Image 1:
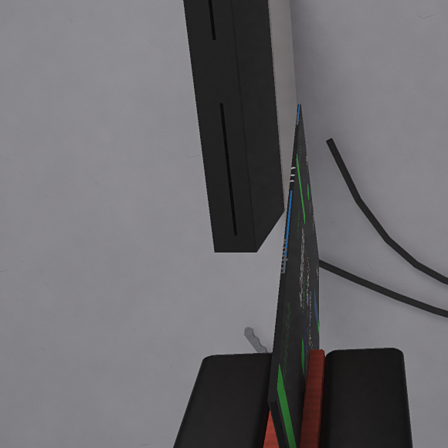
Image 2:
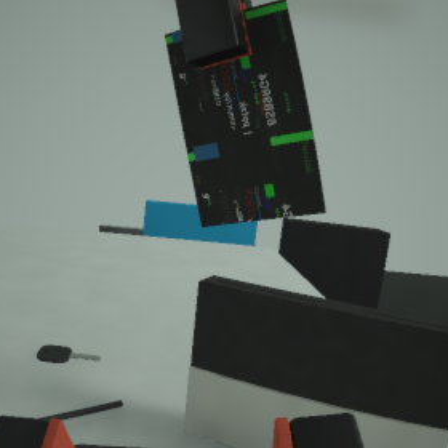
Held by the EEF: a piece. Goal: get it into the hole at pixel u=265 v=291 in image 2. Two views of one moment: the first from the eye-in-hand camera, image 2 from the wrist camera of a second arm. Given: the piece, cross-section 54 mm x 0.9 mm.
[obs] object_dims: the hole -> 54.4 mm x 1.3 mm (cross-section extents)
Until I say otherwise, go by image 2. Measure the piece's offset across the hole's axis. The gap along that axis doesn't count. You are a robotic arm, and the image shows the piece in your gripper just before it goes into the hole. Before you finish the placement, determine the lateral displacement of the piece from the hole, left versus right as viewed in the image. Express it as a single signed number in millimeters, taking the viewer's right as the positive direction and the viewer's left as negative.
-6.4 mm

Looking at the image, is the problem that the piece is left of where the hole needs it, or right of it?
It's left of it.

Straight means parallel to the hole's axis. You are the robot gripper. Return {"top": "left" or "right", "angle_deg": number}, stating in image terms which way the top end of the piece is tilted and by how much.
{"top": "left", "angle_deg": 17}

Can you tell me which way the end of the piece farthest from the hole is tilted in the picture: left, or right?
Left

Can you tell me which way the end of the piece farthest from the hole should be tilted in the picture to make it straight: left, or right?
Right

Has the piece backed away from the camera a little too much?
No

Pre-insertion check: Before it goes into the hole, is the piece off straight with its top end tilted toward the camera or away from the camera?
Its top end is tilted 4° toward the camera.

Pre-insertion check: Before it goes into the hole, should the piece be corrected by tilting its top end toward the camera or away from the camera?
Its top end should be tilted 4° away from the camera.
